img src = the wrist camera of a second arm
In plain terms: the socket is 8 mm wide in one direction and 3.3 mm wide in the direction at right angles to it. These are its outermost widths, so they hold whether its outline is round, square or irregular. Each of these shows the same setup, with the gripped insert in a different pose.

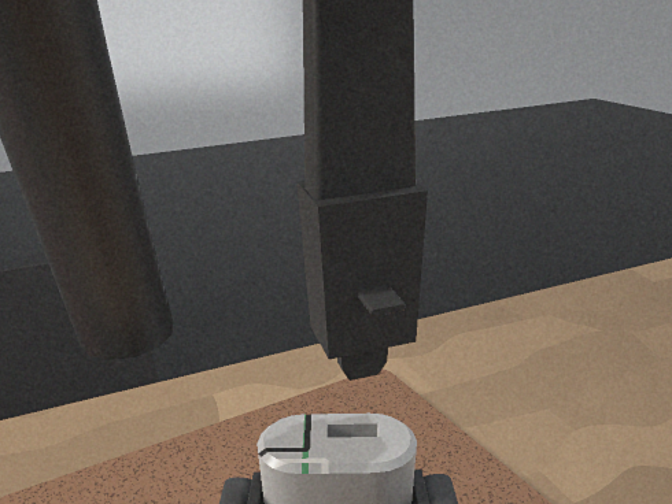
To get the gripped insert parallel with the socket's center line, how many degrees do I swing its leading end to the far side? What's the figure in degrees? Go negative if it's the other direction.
-2
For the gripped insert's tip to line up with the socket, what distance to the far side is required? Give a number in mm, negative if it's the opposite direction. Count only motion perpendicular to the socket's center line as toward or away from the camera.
-1.1
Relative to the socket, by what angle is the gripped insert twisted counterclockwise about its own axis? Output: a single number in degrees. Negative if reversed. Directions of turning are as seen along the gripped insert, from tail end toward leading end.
17

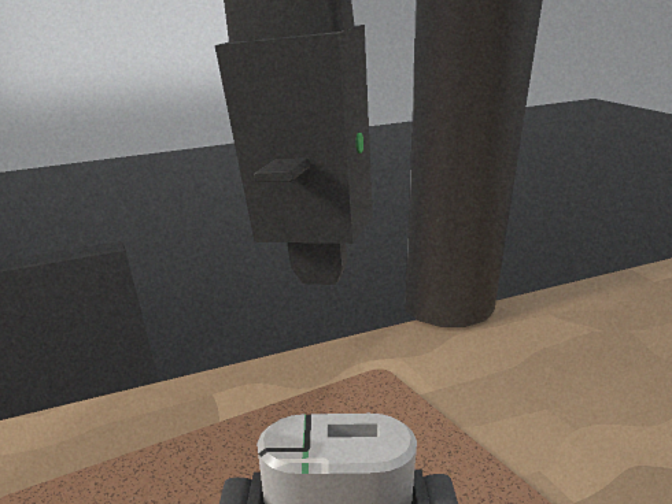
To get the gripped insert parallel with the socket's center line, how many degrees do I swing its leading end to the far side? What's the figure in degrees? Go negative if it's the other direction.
1
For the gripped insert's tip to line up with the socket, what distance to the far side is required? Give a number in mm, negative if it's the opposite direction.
0.0
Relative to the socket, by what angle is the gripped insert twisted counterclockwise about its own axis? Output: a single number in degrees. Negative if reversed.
-18

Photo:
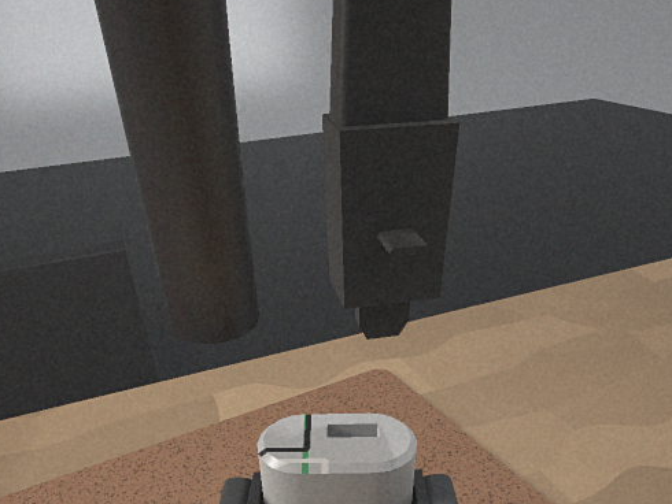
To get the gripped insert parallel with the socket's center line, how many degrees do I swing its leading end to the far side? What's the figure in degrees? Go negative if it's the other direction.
0
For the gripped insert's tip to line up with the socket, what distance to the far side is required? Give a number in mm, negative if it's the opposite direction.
-0.2
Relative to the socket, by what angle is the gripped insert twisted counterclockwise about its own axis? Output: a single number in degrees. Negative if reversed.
12

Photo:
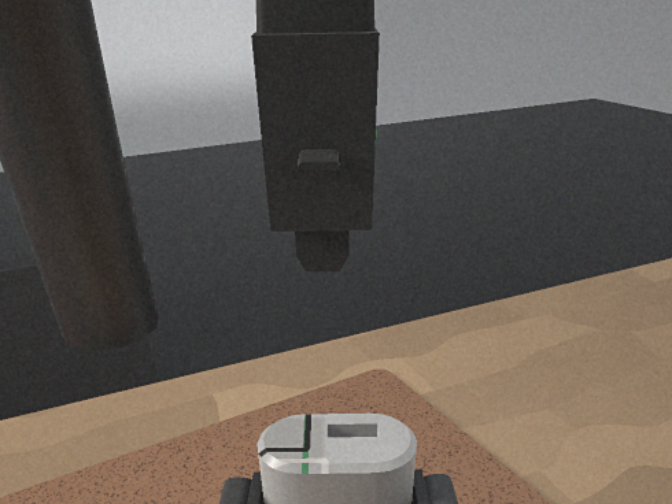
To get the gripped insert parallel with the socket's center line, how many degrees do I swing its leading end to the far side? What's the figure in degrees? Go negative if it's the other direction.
0
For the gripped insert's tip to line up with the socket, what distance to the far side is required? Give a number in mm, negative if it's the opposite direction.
-4.2
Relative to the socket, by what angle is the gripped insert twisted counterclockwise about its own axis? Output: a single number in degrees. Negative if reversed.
0

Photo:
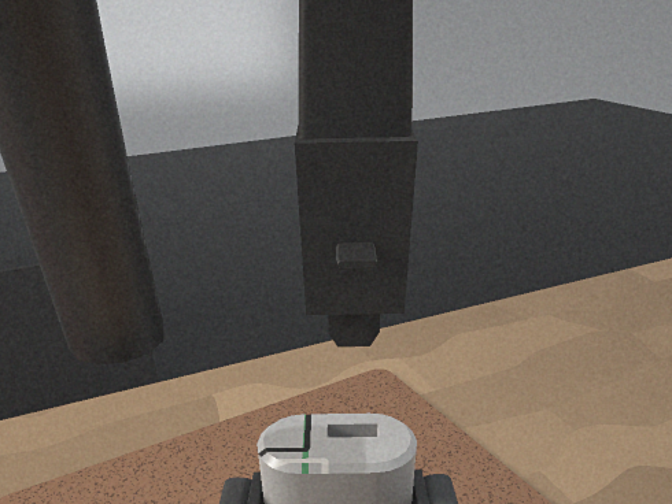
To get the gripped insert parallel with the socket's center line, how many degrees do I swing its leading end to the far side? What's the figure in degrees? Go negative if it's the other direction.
0
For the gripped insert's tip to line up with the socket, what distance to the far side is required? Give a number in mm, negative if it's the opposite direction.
0.0
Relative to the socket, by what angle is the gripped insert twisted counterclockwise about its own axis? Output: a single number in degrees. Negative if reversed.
0

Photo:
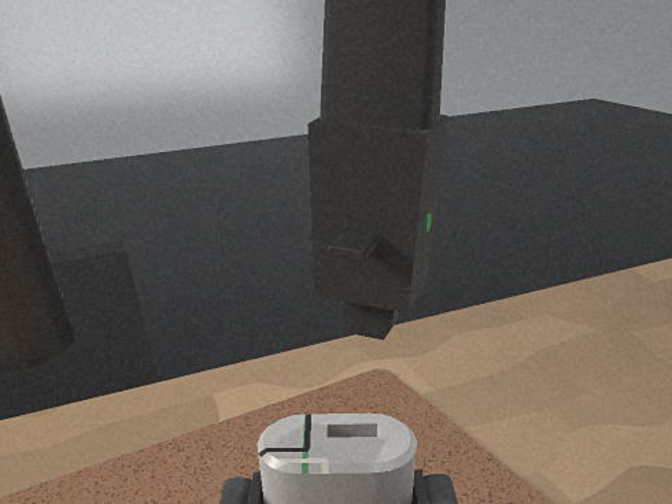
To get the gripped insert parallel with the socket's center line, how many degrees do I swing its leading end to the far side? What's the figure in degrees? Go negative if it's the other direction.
-2
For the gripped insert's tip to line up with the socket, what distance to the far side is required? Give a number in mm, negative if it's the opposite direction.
-0.2
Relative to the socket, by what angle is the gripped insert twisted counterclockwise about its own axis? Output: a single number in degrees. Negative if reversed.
-22

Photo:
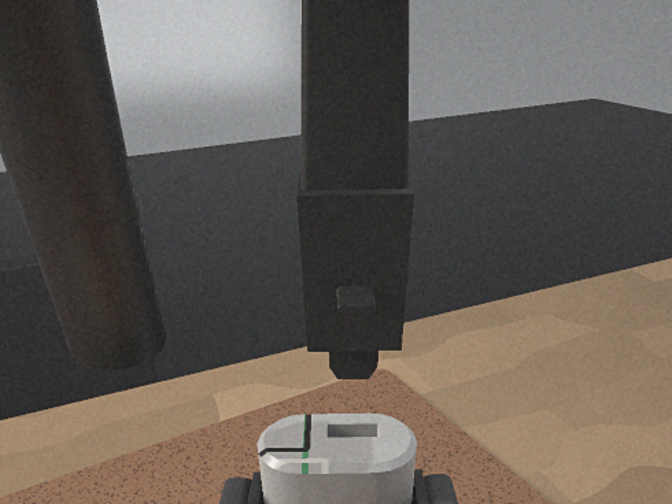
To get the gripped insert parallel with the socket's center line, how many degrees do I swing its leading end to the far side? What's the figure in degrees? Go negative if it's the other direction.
0
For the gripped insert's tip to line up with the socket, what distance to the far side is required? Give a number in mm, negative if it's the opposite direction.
0.0
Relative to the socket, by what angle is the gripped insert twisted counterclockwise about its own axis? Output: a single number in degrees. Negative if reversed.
0
